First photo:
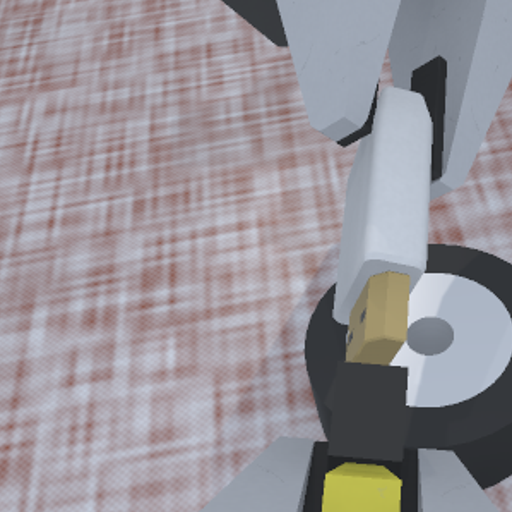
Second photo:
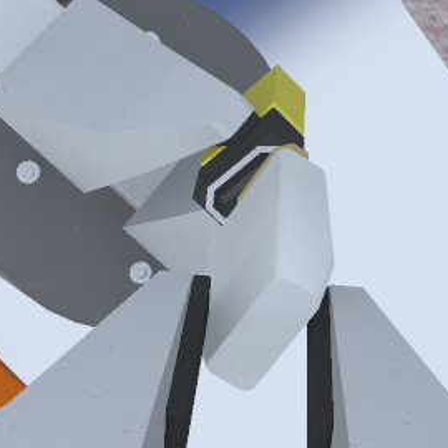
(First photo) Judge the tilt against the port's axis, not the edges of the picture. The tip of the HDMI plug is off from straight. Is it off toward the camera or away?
toward

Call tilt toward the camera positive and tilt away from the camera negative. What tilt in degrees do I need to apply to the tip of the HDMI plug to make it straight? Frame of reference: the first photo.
-2°

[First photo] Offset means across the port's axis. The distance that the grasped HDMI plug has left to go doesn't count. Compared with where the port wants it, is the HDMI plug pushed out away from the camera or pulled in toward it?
Pushed out

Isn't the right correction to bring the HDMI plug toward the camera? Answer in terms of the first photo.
Yes
